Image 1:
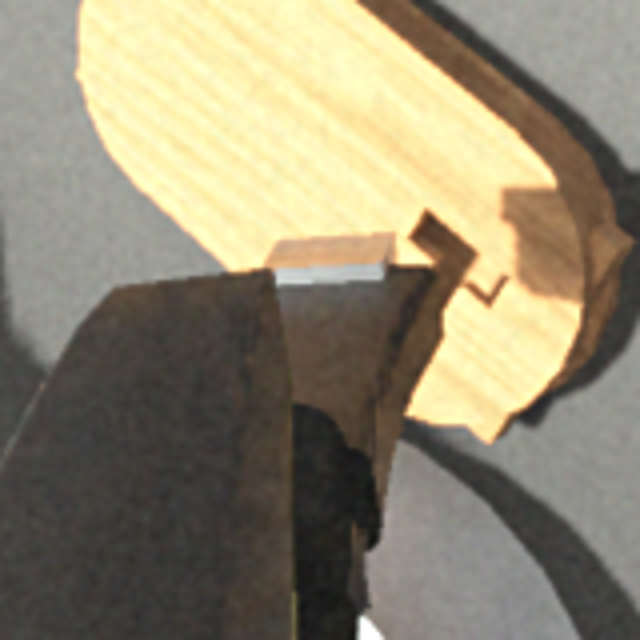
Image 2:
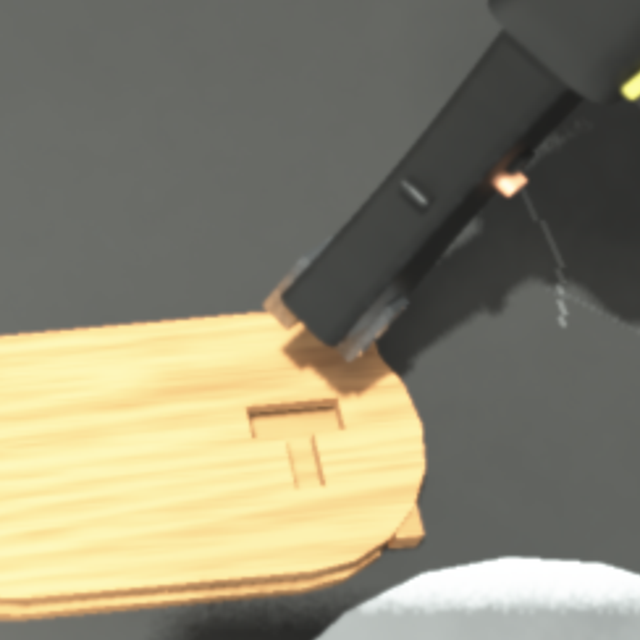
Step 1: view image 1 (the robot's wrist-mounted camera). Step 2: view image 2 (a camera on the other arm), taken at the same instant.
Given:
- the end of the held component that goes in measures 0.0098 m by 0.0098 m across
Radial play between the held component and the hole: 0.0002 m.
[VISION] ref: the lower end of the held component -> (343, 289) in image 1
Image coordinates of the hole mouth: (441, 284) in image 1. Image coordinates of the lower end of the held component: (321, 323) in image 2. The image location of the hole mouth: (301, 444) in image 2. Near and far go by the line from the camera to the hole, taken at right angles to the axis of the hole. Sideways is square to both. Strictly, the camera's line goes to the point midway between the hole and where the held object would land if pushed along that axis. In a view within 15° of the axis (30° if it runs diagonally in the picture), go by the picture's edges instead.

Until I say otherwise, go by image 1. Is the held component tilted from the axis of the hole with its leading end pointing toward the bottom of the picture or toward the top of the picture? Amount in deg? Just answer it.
up, 15°
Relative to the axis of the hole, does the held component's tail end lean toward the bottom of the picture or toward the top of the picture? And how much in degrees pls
down, 15°
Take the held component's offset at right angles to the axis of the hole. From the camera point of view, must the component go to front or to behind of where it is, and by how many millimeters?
To behind, 4.0 mm
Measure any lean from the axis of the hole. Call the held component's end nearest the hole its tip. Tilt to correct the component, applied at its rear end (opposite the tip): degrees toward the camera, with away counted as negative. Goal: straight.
-21°
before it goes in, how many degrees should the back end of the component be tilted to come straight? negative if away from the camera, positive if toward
-21°
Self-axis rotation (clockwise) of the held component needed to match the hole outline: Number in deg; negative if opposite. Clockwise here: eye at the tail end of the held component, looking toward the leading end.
37
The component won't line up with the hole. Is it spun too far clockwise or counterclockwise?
It's spun 37° too far counterclockwise.
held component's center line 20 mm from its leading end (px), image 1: (300, 381)
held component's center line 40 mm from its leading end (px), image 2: (569, 40)
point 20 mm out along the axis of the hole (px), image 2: (338, 362)
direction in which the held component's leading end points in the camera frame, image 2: [-0.35, 0.61, 0.71]
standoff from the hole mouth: 0.0189 m
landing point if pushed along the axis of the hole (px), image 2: (287, 404)
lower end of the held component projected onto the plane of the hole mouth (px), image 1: (462, 239)
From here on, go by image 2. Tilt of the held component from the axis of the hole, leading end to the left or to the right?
left
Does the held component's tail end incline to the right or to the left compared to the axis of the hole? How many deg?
right, 14°
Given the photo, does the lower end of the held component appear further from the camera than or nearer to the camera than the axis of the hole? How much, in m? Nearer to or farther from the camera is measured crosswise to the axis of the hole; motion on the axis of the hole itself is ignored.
further, 0.0039 m
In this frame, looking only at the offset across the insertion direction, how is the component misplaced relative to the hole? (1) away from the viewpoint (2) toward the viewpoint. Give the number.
1
